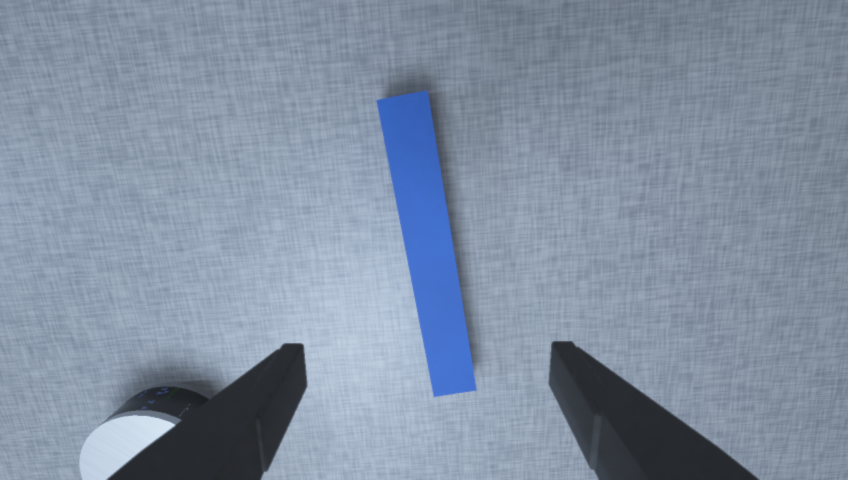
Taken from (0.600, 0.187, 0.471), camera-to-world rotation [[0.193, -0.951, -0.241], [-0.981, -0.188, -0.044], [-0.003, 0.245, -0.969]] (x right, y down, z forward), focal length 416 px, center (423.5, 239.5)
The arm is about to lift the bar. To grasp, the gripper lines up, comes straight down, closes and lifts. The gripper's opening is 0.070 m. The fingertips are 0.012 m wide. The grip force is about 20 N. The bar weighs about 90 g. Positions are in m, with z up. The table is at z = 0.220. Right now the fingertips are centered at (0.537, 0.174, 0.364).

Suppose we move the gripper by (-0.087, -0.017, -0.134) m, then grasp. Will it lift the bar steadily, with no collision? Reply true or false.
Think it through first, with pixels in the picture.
Open fingertips: (372, 376) and (480, 376)
Their height above the table: 0.010 m
Way in: clear.
The fingers overlap it by 0.010 m from their tips.
Width at the pads: 0.028 m
Once gripped, the pads press on it head-on.
Weight: about 90 g
Center of mass: (430, 253), 0.085 m horizontally from the middle of where it's gripped
The pads can hold that.
Answer: true

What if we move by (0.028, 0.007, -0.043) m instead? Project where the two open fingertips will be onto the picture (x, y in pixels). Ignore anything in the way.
(329, 234) and (518, 232)

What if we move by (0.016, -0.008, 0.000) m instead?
(341, 319) and (591, 317)

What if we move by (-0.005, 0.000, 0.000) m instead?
(304, 380) and (544, 378)

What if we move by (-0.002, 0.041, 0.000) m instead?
(162, 347) and (407, 345)

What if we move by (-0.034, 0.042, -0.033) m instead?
(209, 377) and (394, 376)

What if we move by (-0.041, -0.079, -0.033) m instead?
(514, 445) and (692, 444)

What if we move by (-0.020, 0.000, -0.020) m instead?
(315, 384) and (517, 382)
